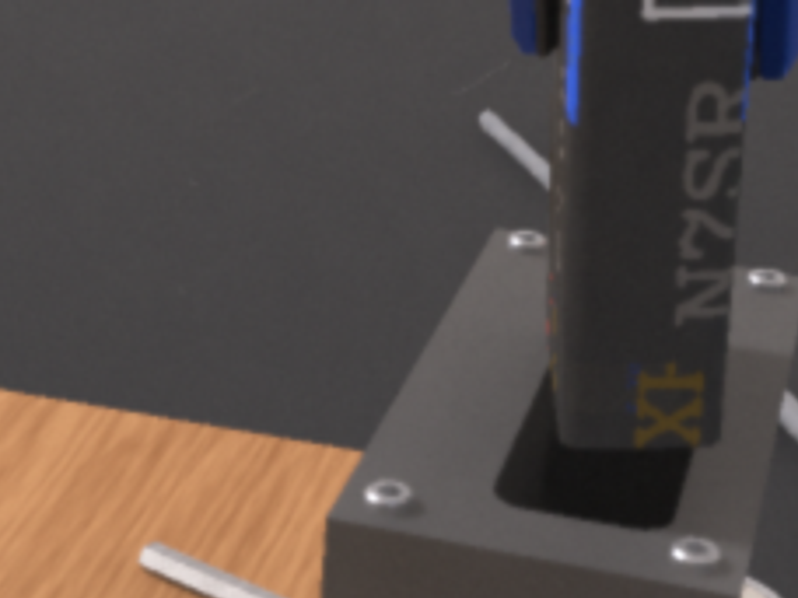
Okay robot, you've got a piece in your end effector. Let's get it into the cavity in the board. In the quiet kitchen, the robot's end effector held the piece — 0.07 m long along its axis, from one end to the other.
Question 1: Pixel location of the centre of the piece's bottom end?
x=625, y=377
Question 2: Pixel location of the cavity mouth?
x=615, y=416
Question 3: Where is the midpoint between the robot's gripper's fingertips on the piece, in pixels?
x=652, y=60
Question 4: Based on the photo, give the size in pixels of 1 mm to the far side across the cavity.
3.7
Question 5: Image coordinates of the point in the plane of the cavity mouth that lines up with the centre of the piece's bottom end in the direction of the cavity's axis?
x=618, y=414
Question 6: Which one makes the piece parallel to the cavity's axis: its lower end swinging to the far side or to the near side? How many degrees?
Far side, 6.5°
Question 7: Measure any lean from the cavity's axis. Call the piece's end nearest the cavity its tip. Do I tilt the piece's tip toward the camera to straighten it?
No.
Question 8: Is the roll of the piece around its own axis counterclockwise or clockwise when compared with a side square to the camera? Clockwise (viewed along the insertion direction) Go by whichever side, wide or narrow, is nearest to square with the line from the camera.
Counterclockwise
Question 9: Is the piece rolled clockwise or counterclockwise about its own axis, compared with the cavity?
Counterclockwise
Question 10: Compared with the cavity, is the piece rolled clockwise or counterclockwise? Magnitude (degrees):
Counterclockwise, 11.8°
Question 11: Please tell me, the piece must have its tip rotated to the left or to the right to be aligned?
To the left.
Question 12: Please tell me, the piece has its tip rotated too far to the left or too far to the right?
Too far to the right.
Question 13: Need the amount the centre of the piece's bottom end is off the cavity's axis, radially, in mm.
0.7 mm
